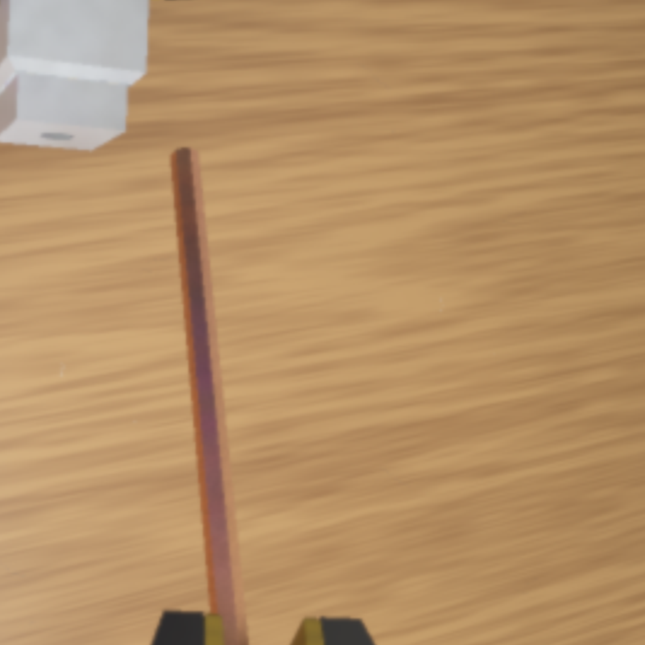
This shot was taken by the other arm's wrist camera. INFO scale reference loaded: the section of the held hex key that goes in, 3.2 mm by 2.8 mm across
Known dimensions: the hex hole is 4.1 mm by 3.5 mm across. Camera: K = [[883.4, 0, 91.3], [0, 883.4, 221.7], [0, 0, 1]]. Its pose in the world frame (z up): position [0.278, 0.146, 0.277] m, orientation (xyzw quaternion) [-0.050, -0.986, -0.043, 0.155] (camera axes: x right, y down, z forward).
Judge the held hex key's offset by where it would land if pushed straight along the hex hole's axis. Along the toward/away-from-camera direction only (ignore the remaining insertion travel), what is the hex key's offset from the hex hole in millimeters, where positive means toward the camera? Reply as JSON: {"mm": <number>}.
{"mm": -4.0}
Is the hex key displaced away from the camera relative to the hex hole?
Yes
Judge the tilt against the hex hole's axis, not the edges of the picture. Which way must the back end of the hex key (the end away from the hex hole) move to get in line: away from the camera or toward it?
Away from the camera
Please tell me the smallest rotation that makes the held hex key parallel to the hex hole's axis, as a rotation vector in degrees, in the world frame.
[-17, 3, 1]
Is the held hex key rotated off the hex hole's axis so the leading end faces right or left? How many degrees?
5° left
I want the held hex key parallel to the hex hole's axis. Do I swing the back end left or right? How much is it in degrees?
5° left
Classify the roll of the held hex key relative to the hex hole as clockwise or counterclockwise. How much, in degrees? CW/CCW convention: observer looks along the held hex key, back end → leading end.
Hard to tell from this view: somewhere between 15° clockwise and 24° counterclockwise. A closer look or another angle would help.
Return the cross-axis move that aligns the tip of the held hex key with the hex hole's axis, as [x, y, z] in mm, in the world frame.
[14.3, -2.5, -1.1]
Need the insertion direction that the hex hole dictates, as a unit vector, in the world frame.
[-0.18, -0.97, -0.16]
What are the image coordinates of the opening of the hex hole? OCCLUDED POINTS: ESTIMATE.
(56,136)
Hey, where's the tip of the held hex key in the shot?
(184,152)
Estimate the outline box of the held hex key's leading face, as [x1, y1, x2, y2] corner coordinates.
[170, 146, 197, 158]
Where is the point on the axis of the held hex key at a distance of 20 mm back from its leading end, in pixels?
(200,324)
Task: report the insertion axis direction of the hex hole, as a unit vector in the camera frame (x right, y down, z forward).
[0.04, -0.99, 0.11]
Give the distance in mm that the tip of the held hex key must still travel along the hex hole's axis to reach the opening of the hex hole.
0.6 mm
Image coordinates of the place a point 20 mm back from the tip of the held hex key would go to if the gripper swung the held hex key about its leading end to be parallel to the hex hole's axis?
(179,332)
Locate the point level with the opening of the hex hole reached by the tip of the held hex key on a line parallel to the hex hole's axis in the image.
(184,147)
